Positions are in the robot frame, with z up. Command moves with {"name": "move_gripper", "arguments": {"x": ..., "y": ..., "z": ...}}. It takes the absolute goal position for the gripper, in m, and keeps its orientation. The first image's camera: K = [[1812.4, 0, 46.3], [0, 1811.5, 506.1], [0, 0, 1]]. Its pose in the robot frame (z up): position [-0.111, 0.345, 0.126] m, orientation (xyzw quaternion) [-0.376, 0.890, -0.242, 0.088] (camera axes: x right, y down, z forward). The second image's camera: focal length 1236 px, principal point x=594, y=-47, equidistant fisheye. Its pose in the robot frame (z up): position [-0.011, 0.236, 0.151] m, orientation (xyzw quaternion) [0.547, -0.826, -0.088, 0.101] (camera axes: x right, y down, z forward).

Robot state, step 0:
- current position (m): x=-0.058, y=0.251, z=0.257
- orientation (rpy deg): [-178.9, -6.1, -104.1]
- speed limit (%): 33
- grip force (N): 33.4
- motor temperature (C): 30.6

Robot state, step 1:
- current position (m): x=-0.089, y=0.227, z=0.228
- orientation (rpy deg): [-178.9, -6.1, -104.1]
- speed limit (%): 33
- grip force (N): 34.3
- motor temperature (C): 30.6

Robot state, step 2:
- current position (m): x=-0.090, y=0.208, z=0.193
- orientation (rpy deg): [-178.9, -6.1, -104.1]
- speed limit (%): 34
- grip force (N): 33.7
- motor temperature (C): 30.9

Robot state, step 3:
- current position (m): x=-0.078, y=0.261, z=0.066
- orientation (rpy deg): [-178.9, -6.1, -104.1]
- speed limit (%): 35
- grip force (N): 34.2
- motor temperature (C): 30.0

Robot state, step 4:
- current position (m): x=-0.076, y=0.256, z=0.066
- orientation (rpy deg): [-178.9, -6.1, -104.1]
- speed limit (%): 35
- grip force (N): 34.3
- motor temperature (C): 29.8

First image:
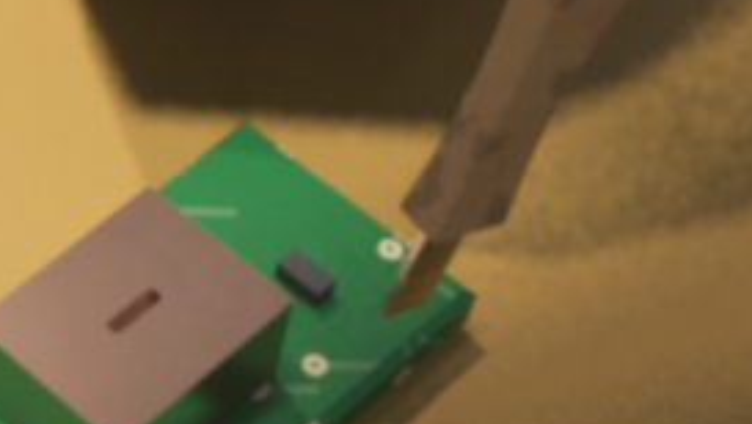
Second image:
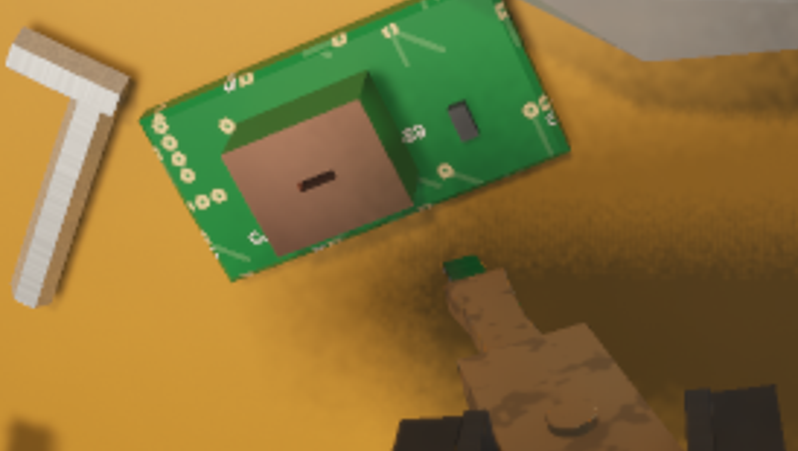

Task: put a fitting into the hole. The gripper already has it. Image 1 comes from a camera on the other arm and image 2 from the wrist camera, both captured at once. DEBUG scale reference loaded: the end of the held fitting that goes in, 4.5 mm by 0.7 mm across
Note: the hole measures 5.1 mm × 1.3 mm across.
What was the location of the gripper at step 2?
x=-0.090, y=0.208, z=0.193

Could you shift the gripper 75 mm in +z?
{"name": "move_gripper", "arguments": {"x": -0.076, "y": 0.256, "z": 0.141}}

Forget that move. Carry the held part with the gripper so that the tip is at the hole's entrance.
{"name": "move_gripper", "arguments": {"x": -0.061, "y": 0.268, "z": 0.062}}
